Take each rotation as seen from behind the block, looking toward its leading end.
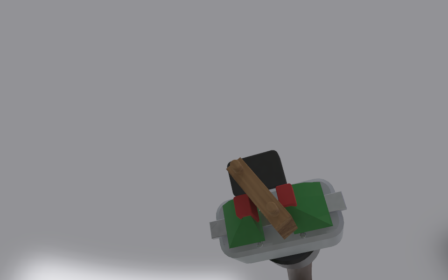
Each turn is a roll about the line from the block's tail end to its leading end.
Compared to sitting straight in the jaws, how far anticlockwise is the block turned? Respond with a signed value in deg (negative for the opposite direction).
-27
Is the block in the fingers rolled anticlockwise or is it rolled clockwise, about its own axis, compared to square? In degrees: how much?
27° clockwise
